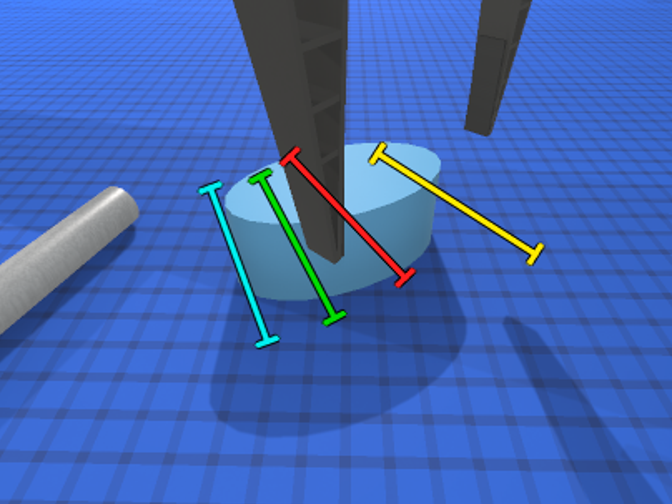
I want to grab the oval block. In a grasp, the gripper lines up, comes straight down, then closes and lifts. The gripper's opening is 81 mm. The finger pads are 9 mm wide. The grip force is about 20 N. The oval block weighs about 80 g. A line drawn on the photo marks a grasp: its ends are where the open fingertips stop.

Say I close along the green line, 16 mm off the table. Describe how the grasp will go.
It's held firmly, and lifts cleanly.
